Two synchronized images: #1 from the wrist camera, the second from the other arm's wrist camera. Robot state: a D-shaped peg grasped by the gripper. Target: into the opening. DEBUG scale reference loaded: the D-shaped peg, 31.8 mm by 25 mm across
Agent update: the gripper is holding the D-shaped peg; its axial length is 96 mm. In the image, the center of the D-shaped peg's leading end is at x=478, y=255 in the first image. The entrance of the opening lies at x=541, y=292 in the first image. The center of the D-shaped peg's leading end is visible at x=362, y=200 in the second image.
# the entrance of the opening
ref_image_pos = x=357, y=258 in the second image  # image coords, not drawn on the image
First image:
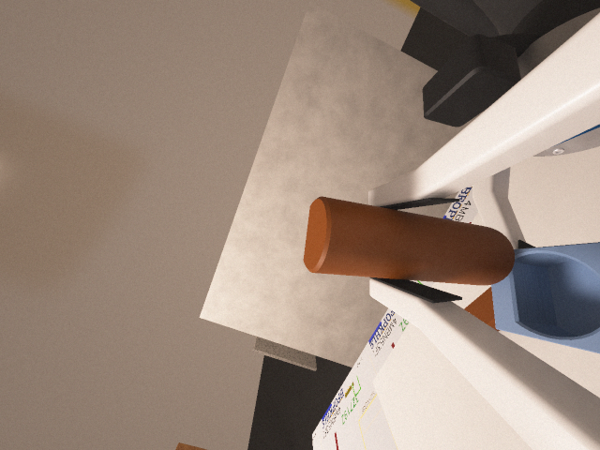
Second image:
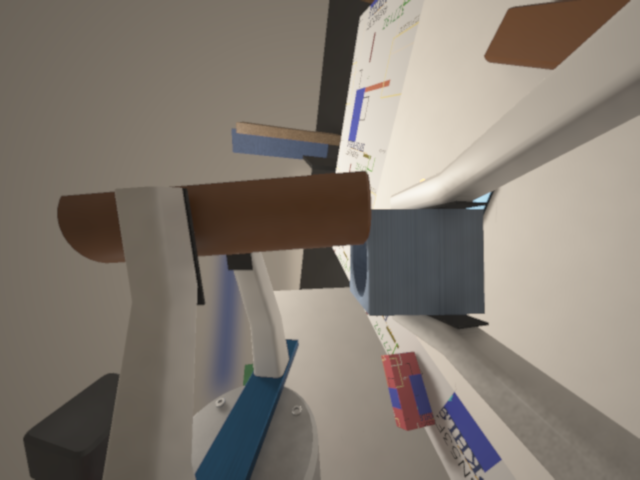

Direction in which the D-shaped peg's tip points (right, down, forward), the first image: [0.96, 0.13, 0.26]
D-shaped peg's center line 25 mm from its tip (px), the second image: x=294, y=206
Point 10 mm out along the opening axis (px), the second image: x=334, y=258
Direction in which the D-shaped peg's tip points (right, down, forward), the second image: [1.00, -0.08, -0.03]
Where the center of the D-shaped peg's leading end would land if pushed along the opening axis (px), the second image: x=366, y=200
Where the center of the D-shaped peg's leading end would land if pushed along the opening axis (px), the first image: x=480, y=255
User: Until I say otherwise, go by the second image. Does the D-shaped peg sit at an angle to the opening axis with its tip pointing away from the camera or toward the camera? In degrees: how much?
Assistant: 3.4° toward
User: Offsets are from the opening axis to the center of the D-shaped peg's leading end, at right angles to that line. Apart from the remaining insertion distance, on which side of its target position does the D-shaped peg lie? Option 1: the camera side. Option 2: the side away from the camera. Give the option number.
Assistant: 1
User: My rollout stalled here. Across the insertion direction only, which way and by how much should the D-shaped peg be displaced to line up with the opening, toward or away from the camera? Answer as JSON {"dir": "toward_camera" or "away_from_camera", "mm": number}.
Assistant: {"dir": "away_from_camera", "mm": 16}
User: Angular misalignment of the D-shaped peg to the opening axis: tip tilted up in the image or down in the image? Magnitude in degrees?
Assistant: 4.0° up
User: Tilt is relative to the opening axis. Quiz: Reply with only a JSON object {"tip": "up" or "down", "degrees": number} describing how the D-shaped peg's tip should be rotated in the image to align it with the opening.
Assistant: {"tip": "down", "degrees": 4.0}
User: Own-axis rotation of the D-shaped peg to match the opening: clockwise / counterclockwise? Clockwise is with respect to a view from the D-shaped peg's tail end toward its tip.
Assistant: Counterclockwise
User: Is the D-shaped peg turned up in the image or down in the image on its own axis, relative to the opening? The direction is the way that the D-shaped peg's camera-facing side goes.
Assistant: Down
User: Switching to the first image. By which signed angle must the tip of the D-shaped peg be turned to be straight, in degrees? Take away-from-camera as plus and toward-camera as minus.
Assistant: -4.6°
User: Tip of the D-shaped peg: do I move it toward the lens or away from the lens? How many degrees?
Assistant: Toward the lens, 4.6°
